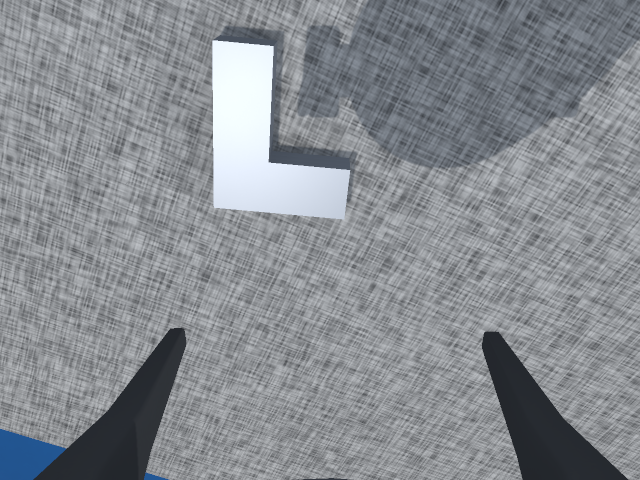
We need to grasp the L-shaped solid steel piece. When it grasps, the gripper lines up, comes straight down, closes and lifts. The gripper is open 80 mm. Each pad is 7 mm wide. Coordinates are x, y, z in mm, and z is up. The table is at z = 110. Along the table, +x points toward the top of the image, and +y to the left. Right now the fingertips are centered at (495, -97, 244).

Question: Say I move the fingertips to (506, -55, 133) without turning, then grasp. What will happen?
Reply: The fingers miss it, and close on air.

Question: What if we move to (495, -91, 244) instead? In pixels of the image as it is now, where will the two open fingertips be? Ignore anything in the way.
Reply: (162, 335) and (459, 338)

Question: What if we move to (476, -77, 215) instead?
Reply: (154, 323) and (392, 326)
